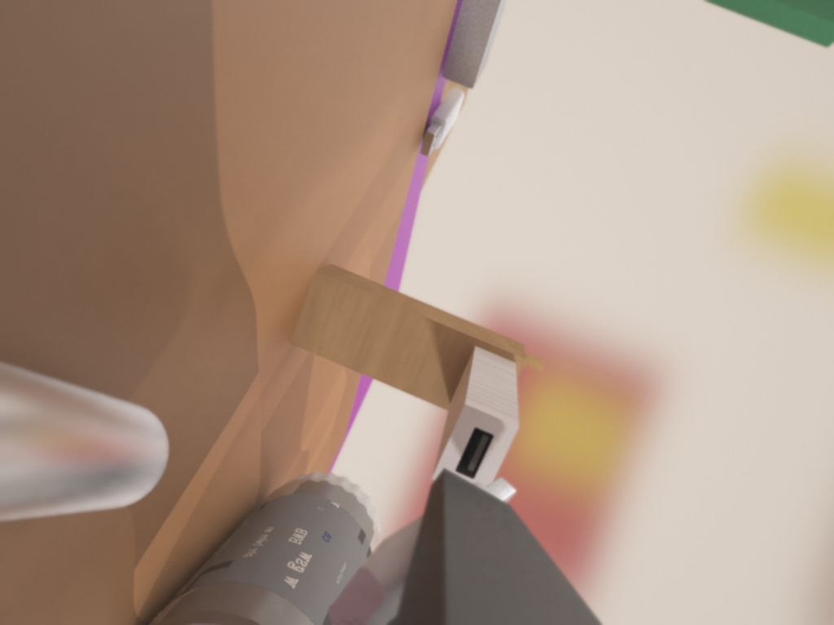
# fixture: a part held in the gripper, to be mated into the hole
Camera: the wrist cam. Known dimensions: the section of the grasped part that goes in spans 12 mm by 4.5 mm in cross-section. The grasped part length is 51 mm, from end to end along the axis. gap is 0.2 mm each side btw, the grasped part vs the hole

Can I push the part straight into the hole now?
No. Swing the part's back end 22.6 degrees right and 9.7 degrees to the far side, pivoting on its tip. Twist it 11.5 degrees counterclockwise, as seen from its back end. Shift the part 5.1 mm left and 6.9 mm to the near side. Then guide it straight in.

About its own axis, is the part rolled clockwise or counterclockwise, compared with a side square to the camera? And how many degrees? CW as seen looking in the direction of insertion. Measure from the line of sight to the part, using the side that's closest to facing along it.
counterclockwise, 12.4 degrees
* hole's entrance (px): (474, 453)
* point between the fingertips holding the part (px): (438, 532)
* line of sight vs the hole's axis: 25.8 degrees
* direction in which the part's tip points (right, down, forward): [0.50, -0.02, 0.86]
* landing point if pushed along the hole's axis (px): (494, 482)
